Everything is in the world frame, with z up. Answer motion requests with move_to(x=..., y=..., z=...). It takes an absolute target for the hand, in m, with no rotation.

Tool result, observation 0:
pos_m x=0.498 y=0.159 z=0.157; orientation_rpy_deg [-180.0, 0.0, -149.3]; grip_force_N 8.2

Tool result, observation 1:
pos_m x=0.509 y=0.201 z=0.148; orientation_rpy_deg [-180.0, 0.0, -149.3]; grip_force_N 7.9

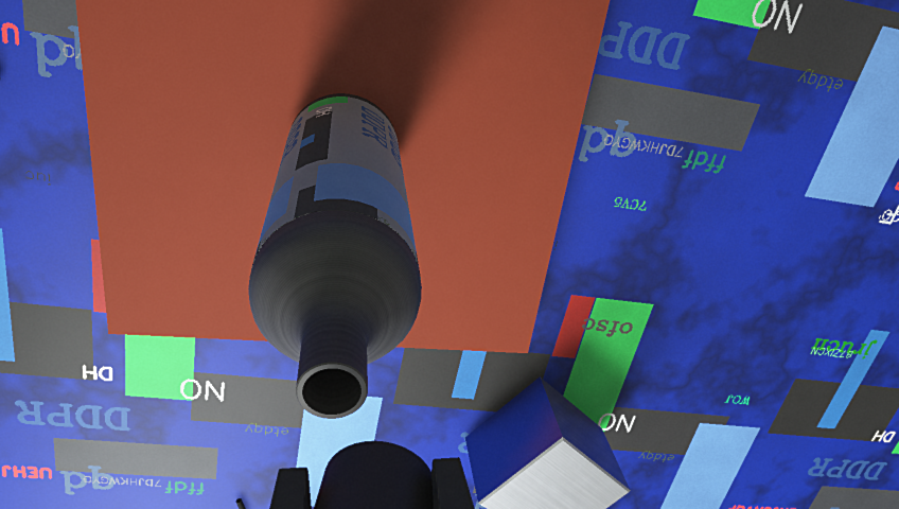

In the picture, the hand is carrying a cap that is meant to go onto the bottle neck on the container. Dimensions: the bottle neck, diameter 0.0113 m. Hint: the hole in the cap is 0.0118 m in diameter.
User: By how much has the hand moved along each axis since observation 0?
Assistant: x=0.011 y=0.042 z=-0.009
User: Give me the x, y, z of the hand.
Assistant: x=0.509 y=0.201 z=0.148
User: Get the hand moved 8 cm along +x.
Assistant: move_to(x=0.589, y=0.201, z=0.148)
